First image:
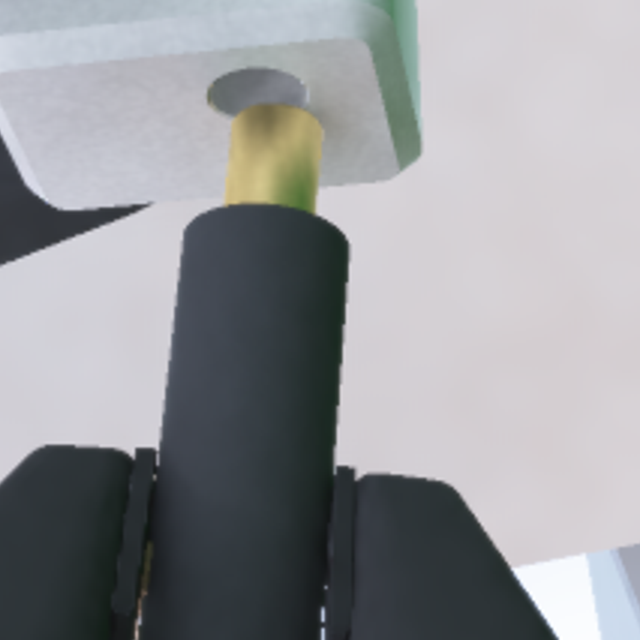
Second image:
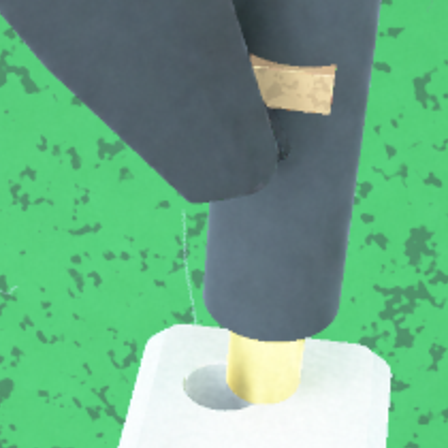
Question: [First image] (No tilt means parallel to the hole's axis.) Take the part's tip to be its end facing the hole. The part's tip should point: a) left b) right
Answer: a
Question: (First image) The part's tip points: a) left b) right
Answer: b
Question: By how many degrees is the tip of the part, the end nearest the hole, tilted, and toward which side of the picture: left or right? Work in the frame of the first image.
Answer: 5° to the right
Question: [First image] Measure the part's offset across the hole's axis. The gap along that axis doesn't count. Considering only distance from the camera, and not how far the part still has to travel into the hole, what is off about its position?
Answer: It is too far from the camera
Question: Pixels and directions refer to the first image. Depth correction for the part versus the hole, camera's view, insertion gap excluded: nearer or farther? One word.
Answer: nearer
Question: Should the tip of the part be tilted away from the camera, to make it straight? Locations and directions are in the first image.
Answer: Yes
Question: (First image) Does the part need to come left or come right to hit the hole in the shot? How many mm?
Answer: Left, 1.4 mm
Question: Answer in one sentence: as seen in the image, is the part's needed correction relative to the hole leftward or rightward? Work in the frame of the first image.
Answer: Its needed correction is leftward.
